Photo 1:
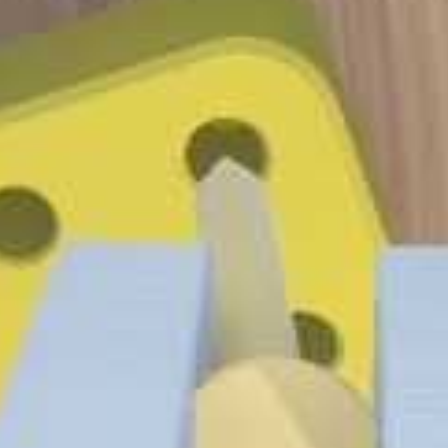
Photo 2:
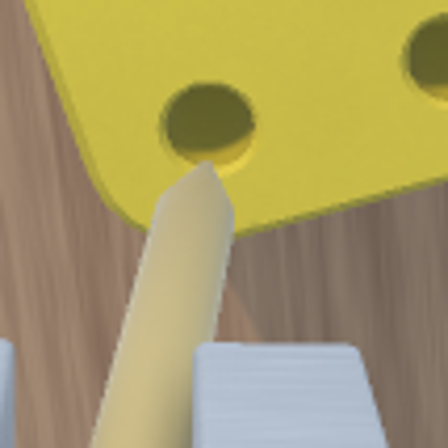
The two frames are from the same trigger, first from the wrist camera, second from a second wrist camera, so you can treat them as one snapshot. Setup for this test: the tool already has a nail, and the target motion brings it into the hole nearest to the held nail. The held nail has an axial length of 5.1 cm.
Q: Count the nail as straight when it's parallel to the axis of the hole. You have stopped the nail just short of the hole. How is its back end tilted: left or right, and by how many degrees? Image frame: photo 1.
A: Right, 3°

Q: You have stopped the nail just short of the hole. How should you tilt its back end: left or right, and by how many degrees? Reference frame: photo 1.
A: Left, 3°

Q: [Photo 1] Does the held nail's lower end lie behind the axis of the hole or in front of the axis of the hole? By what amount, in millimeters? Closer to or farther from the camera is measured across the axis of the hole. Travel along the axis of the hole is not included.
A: 1.1 mm in front

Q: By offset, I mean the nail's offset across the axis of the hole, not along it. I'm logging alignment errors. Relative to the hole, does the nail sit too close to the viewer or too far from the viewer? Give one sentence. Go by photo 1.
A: It sits too close to the viewer.
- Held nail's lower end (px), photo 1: [225, 162]
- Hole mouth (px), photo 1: [225, 157]
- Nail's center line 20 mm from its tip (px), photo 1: [239, 254]
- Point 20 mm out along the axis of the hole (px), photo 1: [224, 247]
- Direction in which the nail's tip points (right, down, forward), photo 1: [-0.11, -0.21, 0.97]
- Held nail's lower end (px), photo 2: [206, 165]
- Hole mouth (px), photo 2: [209, 130]
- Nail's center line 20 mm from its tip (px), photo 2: [177, 291]
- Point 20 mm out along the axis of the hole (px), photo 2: [198, 248]
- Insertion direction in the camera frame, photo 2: [0.07, -0.33, 0.94]
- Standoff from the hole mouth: 4.1 mm
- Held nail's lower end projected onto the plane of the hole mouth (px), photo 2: [208, 143]
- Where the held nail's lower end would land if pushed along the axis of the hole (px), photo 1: [225, 145]
